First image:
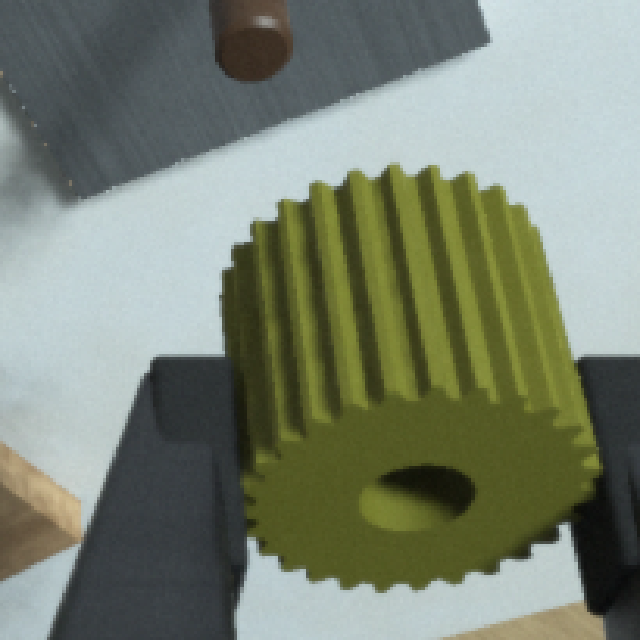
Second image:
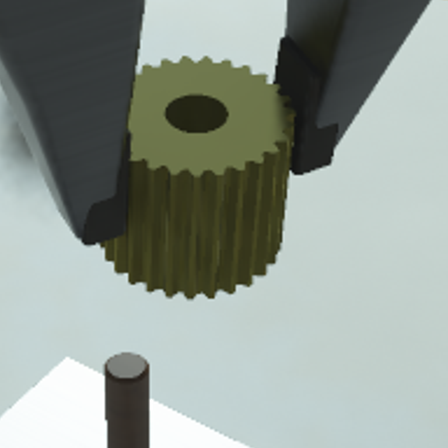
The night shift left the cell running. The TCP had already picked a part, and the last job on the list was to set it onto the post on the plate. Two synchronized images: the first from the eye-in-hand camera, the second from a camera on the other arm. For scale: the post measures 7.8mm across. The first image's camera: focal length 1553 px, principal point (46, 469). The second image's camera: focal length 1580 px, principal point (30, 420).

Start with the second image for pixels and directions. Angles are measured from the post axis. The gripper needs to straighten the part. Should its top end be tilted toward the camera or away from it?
away
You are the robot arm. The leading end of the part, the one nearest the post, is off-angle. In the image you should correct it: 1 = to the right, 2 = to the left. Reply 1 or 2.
1
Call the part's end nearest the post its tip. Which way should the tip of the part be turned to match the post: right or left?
Right
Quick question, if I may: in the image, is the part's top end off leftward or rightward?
It is off 2° rightward.
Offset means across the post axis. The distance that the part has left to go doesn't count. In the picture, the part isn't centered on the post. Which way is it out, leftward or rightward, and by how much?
Rightward, 10 mm
